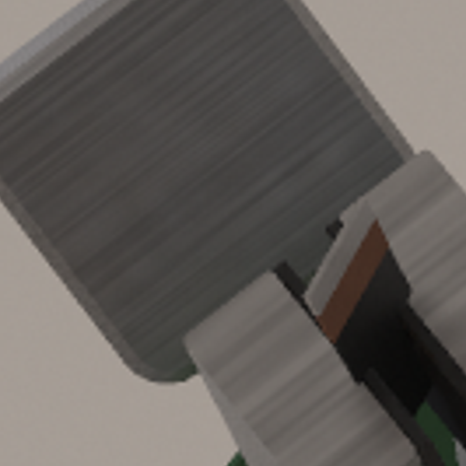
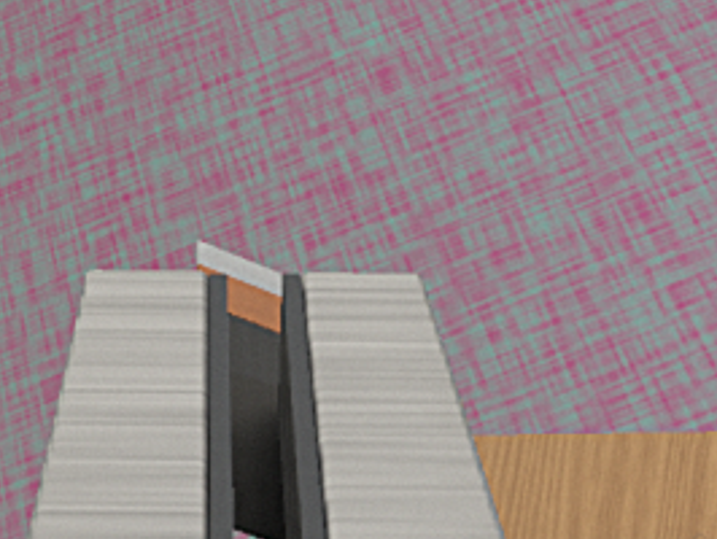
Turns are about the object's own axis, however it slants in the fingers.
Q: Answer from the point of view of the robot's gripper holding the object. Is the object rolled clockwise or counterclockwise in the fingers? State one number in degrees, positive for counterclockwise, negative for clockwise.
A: -23.3
